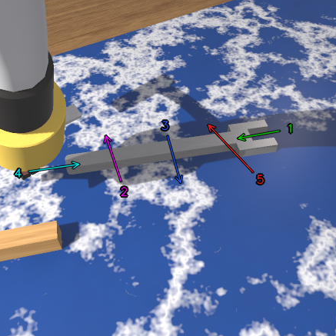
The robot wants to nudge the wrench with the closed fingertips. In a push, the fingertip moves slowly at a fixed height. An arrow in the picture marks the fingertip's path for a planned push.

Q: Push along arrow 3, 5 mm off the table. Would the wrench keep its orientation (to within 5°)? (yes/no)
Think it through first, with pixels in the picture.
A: The push goes from [167, 136] to [180, 182].
In the picture, it goes mostly down.
The center of mass is at [181, 148].
The push's line passes left of the center of mass.
Pushing down, left of the center of mass, turns it counterclockwise.
Answer: no
